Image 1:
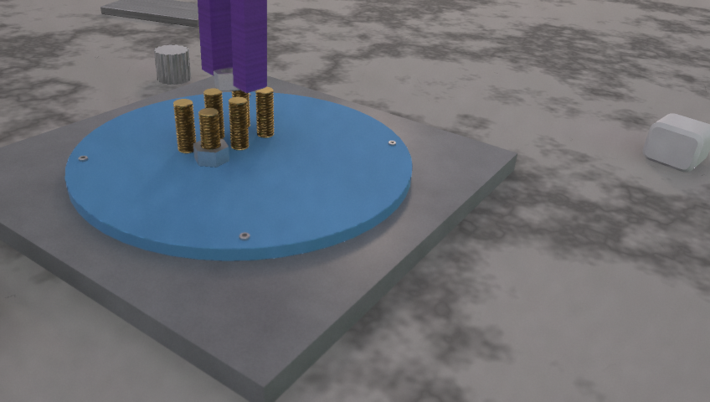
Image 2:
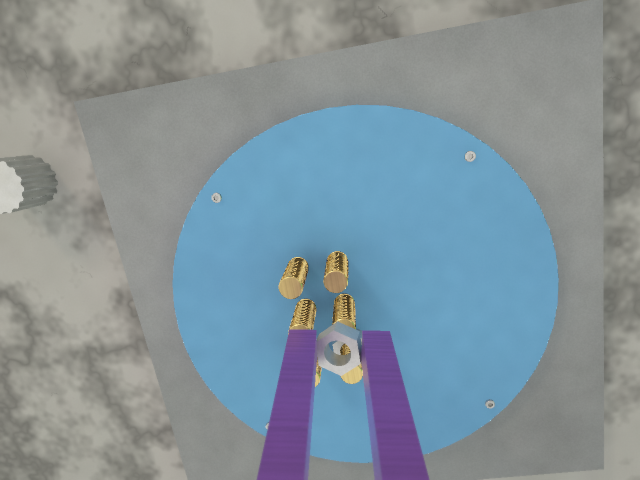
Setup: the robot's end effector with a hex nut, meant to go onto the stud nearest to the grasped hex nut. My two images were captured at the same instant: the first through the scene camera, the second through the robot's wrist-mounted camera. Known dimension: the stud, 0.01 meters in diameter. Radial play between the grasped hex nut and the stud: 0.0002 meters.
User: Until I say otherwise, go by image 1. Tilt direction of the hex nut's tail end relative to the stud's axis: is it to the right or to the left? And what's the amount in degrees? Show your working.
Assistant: Leading end at (232, 87)
10 mm back along its center line: (230, 67)
If it were straight, that would be at (231, 68)
The difference has a component of 1.1 px to the left
At about 2.01 px/mm, that's 1.1 / 2.01 = 0.5 mm
Its tail end leans asin(0.5 / 10) = 3° that way, so its leading end points to the right
Answer: 3° left
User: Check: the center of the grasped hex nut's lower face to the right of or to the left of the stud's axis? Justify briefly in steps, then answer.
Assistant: Leading end at (232, 87), stud at (237, 100)
Gap along the axis ≈ 7.3 mm
Pushed straight on, it lands at (233, 100)
Its miss has a component of 4.4 px to the left
Scale that way ≈ 1.95 px/mm
Offset = 4.4 / 1.95 = 2.3 mm
Answer: left
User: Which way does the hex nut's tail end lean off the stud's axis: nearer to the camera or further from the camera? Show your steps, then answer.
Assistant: If it were straight, the hex nut would be seen about 70° from end-on
It's seen about 78° from end-on
Its tail end leans 78 - 70 = 8° further from the camera, so its leading end points nearer to the camera
Answer: further
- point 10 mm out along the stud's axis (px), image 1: (237, 81)
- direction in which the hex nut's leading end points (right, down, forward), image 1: [0.02, 0.92, 0.40]
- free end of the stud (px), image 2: (343, 329)
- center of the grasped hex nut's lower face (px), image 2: (341, 343)
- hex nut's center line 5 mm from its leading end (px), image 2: (339, 349)
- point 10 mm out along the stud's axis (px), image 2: (343, 341)
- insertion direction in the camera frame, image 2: [0.07, -0.26, 0.96]
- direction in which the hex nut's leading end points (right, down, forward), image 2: [0.21, -0.22, 0.95]
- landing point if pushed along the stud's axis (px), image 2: (341, 334)
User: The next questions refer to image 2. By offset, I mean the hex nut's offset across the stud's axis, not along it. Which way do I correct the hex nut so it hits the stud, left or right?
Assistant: right
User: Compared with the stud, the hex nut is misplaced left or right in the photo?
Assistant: Left
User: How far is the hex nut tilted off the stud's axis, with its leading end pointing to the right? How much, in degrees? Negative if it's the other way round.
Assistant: 8
